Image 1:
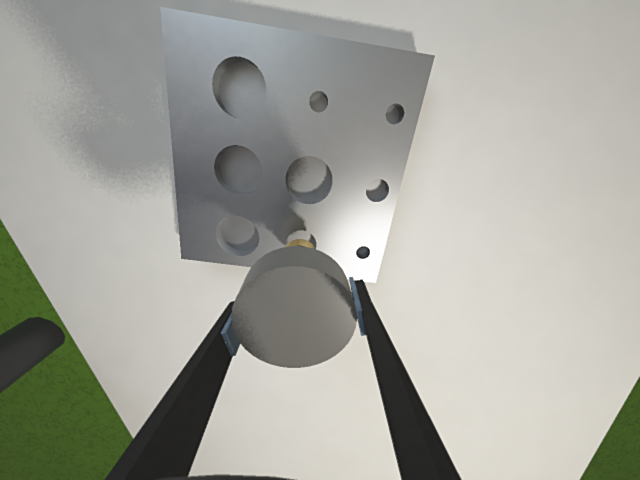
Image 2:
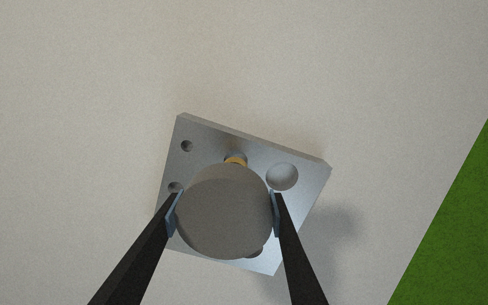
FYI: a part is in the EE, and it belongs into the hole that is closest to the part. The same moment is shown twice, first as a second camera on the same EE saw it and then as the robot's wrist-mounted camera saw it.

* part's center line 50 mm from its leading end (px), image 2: (228, 197)
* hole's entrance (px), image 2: (235, 161)

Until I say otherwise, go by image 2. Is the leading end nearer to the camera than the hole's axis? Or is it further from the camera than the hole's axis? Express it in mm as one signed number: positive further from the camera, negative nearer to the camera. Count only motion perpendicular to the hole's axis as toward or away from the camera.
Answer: -0.1
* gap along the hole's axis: 16.4 mm

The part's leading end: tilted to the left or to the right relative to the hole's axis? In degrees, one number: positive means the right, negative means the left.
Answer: 2.6

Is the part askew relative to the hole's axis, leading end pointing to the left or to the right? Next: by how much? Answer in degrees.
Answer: right, 2.6 deg
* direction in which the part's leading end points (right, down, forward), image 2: [0.05, -0.34, 0.94]
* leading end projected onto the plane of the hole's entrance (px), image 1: (301, 244)
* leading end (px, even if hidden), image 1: (299, 253)
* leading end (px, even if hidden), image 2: (235, 168)
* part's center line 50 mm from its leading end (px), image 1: (297, 290)
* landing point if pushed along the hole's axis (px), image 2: (235, 161)
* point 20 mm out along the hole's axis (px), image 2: (234, 170)
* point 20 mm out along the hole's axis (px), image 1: (299, 255)

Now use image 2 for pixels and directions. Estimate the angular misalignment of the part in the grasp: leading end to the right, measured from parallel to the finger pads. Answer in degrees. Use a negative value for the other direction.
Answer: 2.6
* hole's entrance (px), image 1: (301, 244)
